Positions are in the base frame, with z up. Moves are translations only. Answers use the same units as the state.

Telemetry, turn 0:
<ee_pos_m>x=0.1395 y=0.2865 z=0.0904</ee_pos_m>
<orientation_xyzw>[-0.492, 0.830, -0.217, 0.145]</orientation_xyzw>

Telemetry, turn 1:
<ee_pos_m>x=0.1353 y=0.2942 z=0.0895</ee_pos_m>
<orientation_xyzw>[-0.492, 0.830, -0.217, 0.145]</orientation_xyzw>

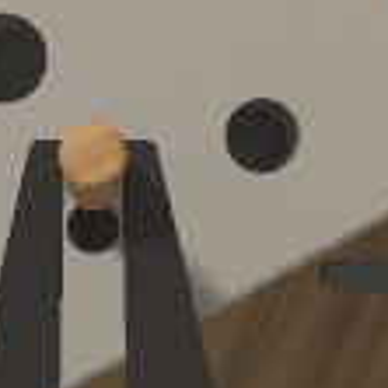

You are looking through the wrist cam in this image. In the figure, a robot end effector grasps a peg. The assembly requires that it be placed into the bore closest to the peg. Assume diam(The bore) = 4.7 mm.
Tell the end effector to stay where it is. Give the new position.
x=0.1353 y=0.2942 z=0.0895

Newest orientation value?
[-0.492, 0.830, -0.217, 0.145]
